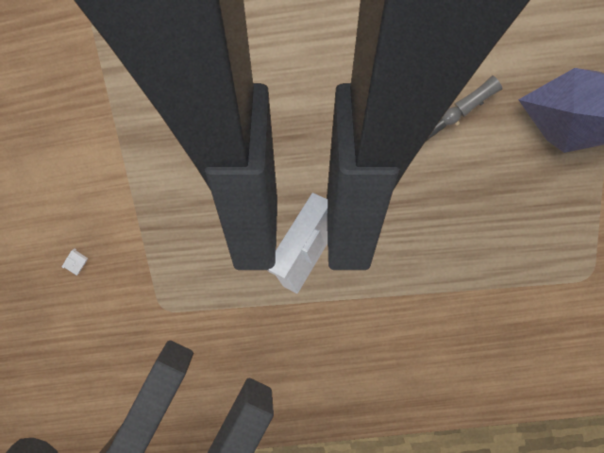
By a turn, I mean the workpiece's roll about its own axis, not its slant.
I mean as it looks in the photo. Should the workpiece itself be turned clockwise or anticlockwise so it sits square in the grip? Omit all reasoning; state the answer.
Anticlockwise

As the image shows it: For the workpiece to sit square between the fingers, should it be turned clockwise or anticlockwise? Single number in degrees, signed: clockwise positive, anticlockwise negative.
-31

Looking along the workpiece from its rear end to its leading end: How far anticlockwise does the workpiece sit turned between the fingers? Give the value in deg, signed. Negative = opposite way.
-31

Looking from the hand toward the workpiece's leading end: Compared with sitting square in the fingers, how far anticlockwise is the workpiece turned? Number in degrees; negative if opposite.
-31
